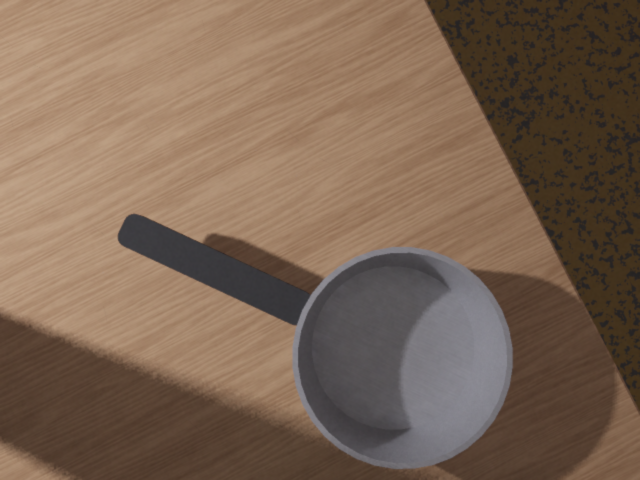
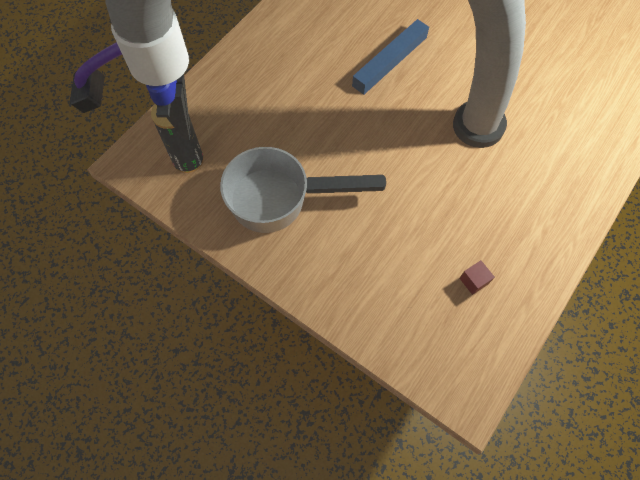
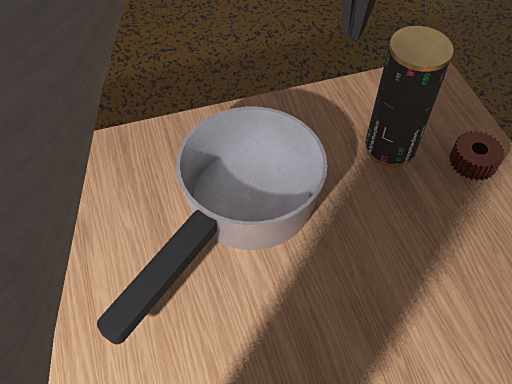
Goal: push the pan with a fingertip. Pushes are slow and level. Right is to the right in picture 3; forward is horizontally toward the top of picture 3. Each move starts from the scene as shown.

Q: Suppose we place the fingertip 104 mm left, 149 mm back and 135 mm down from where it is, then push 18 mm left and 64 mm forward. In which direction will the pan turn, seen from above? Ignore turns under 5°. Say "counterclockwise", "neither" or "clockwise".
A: clockwise

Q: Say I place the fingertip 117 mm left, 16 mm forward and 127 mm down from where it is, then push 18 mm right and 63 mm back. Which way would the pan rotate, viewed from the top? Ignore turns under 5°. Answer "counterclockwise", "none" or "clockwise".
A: none

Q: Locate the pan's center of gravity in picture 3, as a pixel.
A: (246, 190)

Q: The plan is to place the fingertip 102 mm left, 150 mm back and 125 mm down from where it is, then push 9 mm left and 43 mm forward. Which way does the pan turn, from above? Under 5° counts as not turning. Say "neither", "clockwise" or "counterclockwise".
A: clockwise

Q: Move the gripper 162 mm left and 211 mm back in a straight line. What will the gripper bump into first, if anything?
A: Nothing

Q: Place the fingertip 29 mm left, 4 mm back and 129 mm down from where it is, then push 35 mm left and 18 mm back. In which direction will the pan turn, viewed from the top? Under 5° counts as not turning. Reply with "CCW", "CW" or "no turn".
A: CCW

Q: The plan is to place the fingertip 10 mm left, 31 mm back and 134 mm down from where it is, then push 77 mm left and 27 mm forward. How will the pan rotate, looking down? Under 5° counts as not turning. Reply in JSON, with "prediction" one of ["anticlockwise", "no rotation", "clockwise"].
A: {"prediction": "anticlockwise"}
